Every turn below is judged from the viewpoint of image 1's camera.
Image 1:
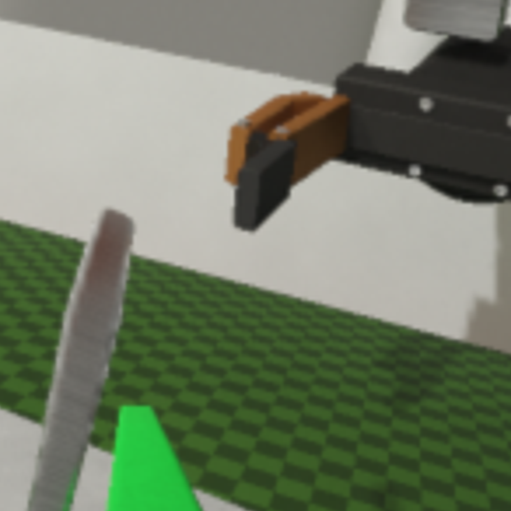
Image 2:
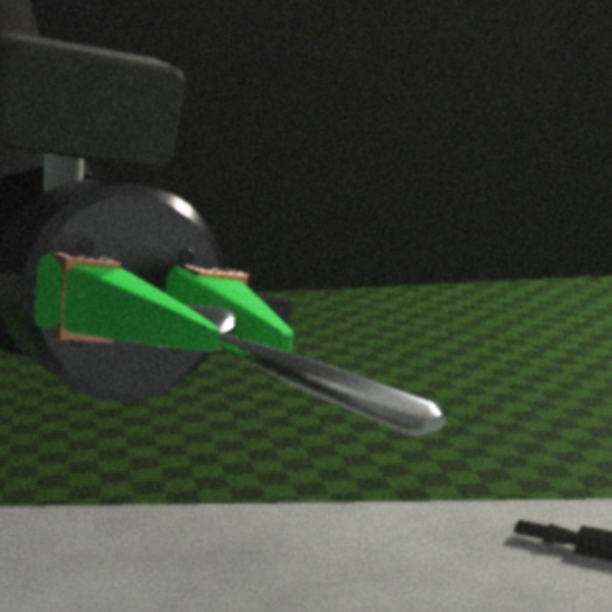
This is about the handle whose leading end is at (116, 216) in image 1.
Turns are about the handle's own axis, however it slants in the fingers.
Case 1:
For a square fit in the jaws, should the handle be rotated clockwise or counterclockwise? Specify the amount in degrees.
22.7 degrees counterclockwise
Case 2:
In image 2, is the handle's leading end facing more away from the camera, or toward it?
toward
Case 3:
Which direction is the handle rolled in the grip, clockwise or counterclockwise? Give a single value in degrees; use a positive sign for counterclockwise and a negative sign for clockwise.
-22.7
